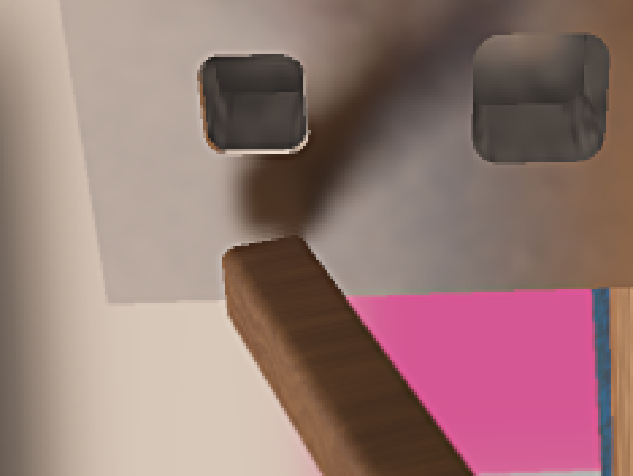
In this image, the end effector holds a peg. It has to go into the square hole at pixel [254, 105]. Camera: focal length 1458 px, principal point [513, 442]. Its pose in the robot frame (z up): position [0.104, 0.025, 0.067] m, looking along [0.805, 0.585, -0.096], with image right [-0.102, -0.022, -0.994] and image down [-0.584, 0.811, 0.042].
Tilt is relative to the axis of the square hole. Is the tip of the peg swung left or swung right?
It's swung left.

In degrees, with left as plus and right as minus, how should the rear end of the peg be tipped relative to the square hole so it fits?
+19°

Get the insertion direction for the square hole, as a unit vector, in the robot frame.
[1.00, 0.00, 0.00]

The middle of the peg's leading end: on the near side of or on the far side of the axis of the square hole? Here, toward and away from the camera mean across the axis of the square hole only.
Far side

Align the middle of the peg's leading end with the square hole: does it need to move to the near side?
Yes

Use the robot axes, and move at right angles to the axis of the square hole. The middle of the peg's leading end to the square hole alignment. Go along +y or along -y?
-y

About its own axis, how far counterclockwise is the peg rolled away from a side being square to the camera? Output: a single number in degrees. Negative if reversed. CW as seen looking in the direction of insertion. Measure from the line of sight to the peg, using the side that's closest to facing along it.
-25

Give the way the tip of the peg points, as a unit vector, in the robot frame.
[0.94, -0.01, 0.33]

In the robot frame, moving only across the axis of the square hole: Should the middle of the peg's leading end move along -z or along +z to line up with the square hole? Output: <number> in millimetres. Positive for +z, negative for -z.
0
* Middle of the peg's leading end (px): [266, 278]
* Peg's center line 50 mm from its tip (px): [390, 467]
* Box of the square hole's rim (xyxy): [199, 57, 307, 152]
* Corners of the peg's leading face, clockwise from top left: [219, 248], [305, 232], [310, 307], [227, 324]

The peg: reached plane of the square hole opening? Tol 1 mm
No
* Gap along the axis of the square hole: 12 mm
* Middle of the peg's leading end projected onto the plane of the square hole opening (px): [268, 240]
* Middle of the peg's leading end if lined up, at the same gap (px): [250, 140]
